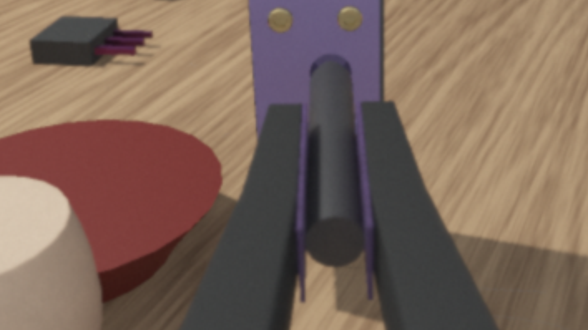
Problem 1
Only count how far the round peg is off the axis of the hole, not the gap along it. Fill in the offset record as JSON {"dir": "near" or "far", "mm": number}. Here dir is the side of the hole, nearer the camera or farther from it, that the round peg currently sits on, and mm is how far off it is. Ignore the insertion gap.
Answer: {"dir": "near", "mm": 2.2}
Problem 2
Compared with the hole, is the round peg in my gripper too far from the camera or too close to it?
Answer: It's too close to the camera.
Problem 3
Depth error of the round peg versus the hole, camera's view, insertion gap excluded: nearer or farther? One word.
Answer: nearer
